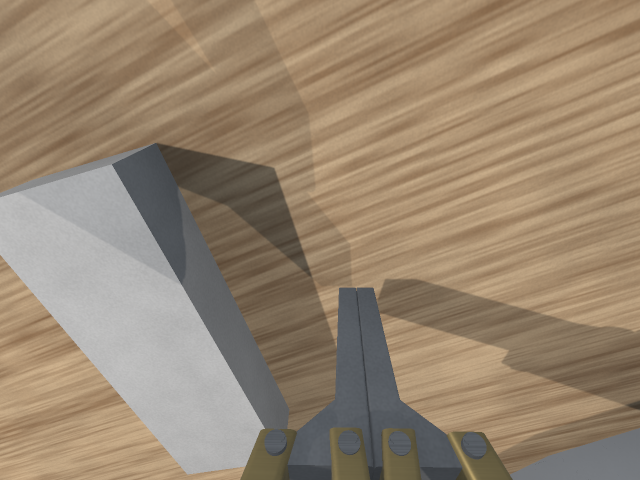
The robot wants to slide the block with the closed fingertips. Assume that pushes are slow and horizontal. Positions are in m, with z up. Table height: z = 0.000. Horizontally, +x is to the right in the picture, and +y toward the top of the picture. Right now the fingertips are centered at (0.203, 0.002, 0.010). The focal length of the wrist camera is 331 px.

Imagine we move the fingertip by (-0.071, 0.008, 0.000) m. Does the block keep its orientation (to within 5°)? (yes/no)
no

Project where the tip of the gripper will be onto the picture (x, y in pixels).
(141, 283)

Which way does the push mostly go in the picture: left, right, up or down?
left

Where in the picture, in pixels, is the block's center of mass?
(174, 339)

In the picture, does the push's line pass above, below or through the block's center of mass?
Above it
